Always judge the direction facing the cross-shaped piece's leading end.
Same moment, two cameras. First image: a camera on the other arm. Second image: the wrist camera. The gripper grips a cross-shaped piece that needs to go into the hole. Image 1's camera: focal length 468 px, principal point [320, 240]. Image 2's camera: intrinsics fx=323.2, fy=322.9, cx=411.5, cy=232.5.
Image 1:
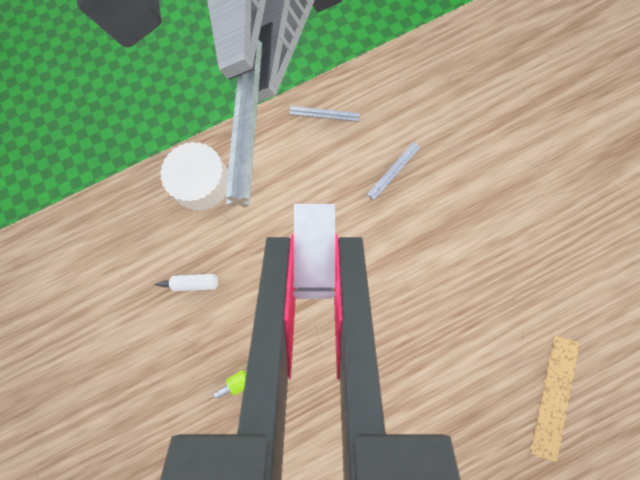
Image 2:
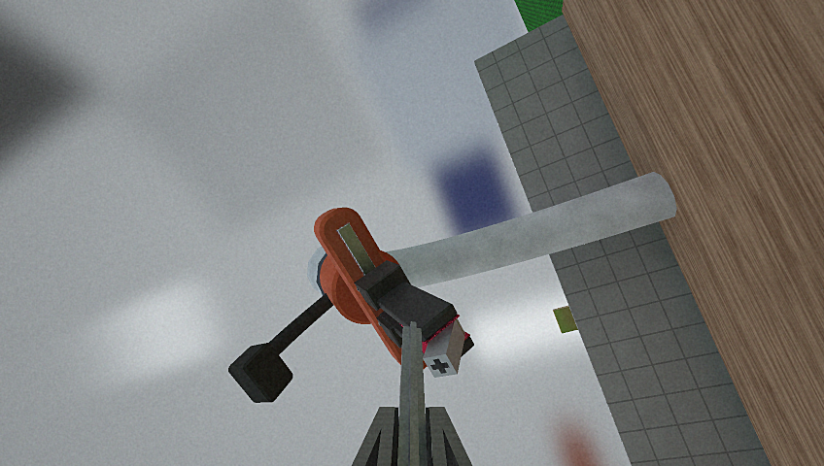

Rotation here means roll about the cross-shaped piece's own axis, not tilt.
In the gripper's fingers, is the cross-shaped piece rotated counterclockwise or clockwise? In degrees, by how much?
Counterclockwise, 9°
